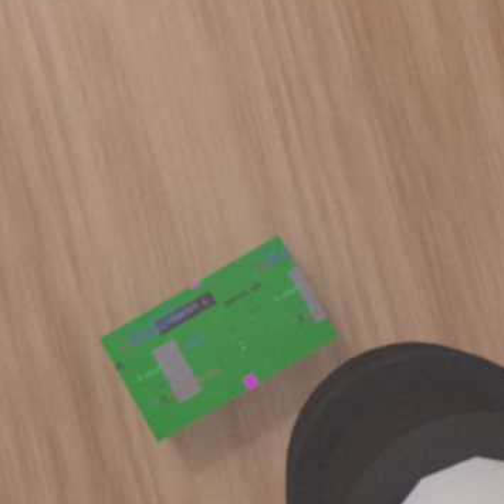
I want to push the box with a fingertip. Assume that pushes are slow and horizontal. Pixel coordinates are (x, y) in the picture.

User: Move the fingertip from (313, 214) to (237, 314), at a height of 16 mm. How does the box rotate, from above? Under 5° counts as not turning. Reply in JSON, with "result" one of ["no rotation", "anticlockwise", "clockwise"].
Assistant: {"result": "no rotation"}
